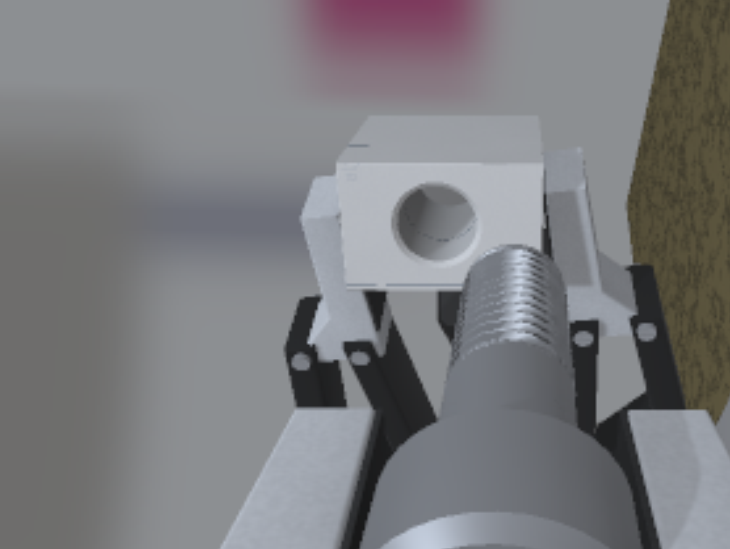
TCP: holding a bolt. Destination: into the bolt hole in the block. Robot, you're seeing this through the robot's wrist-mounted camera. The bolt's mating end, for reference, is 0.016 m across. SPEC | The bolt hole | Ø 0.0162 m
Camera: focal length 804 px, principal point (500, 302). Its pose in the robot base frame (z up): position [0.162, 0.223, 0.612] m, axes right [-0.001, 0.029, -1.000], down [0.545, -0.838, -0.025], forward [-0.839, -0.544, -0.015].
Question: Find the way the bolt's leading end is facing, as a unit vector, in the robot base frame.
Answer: [-0.99, -0.13, -0.04]

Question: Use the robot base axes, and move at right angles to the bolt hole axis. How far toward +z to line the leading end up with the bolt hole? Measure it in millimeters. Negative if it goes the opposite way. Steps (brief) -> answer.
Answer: Move to the right ≈ -14.9 mm, along [0.03, -0.11, -0.99]
Move further from the camera ≈ 7.1 mm, along [0.12, -0.99, 0.11]
z: -14.9 × -0.99 + 7.1 × 0.11 = 15.5 mm
So: +15.5

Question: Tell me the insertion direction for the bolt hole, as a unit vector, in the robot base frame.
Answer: [-0.99, -0.13, -0.02]

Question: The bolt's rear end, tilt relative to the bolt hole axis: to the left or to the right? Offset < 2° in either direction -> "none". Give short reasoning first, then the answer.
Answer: Leading end at (514, 289)
50 mm back along its center line: (503, 506)
If it were straight, that would be at (513, 506)
The difference has a component of 9.6 px to the left
At about 10.28 px/mm, that's 9.6 / 10.28 = 0.9 mm
Its rear end leans asin(0.9 / 50) = 1° that way, so its leading end points to the right
So: none

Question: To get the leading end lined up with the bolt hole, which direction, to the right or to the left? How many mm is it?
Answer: Left, 14.9 mm

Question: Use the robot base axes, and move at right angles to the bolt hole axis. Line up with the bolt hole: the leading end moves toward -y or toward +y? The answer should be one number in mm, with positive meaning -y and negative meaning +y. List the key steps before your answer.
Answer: Move to the right ≈ -14.9 mm, along [0.03, -0.11, -0.99]
Move further from the camera ≈ 7.1 mm, along [0.12, -0.99, 0.11]
y: -14.9 × -0.11 + 7.1 × -0.99 = -5.4 mm
So: +5.4

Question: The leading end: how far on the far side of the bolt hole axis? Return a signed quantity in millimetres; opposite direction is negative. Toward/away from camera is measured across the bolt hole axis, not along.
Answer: -7.1

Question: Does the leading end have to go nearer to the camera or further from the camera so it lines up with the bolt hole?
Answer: Further

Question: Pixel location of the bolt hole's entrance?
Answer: (436, 226)

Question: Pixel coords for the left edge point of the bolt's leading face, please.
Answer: (467, 283)

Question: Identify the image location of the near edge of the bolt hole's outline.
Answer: (440, 188)

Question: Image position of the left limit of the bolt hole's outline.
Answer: (396, 220)

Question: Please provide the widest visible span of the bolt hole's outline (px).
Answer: 81 px

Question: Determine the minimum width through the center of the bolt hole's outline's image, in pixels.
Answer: 74 px

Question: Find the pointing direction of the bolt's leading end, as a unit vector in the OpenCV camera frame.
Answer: [0.04, -0.43, 0.90]

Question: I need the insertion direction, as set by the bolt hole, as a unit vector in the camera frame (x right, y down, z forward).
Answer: [0.02, -0.43, 0.90]

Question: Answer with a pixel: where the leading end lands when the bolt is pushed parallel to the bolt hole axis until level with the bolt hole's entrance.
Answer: (514, 203)
